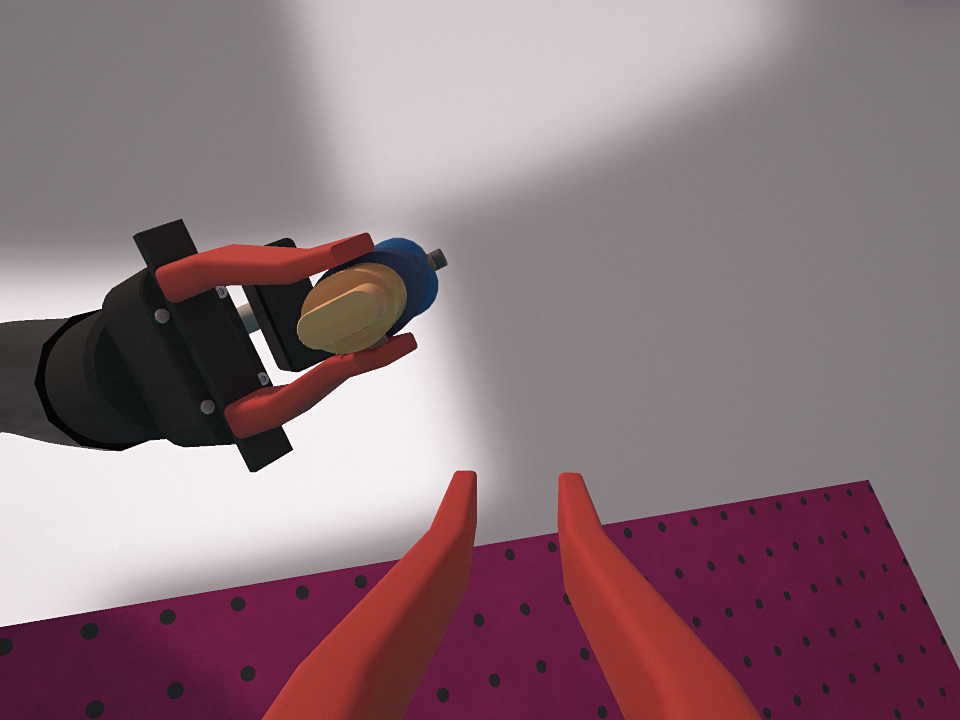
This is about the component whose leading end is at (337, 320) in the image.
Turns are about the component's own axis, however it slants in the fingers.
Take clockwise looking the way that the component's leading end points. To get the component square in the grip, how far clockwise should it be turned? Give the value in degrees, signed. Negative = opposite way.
-4
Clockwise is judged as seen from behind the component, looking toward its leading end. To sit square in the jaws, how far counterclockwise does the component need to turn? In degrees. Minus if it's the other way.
4
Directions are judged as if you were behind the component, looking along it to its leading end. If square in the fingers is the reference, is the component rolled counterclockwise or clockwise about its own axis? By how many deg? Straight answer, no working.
4 deg clockwise
